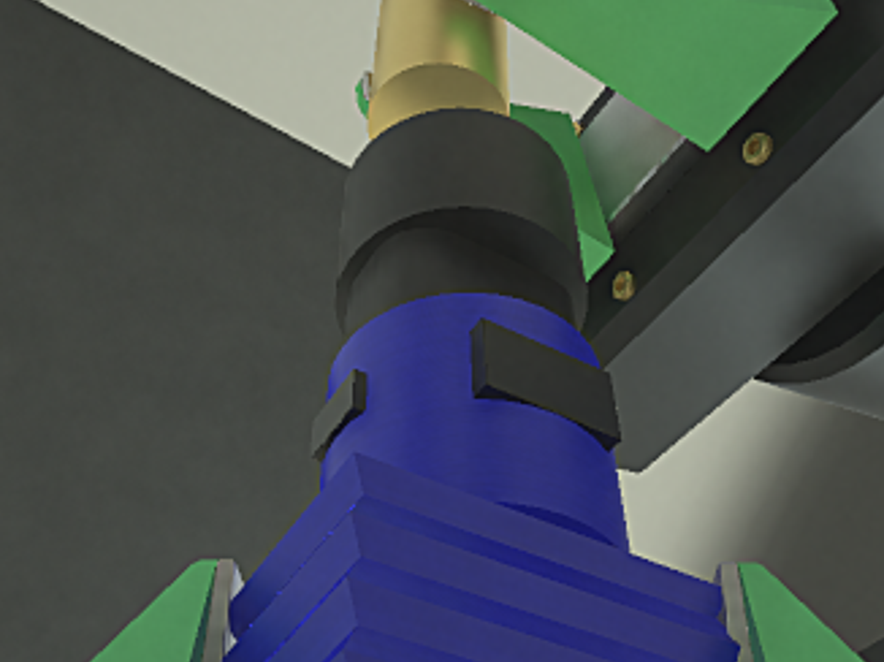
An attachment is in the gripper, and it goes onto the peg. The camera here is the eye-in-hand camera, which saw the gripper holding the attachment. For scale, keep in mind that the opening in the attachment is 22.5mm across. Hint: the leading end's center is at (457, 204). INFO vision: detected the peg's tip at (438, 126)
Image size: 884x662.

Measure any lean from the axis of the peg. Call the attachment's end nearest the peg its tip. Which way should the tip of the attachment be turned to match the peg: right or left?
Right

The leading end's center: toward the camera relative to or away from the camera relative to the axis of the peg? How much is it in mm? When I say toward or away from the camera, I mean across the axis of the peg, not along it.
Toward, 1 mm

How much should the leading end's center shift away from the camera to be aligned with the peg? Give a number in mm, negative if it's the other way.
1

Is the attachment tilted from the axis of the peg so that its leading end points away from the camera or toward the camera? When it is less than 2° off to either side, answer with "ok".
ok

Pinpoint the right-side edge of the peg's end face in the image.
(510, 128)

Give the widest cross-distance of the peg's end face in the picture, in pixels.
143 px

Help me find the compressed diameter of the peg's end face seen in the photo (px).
120 px

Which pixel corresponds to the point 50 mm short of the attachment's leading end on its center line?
(469, 507)

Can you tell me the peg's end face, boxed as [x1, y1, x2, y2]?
[367, 63, 510, 183]

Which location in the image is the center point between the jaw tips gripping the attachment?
(475, 572)

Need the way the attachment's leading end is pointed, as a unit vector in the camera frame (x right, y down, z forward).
[-0.02, -0.69, 0.72]

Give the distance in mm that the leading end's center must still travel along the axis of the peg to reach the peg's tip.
20 mm

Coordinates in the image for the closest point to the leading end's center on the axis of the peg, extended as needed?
(435, 212)

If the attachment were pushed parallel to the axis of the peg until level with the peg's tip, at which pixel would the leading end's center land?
(458, 119)
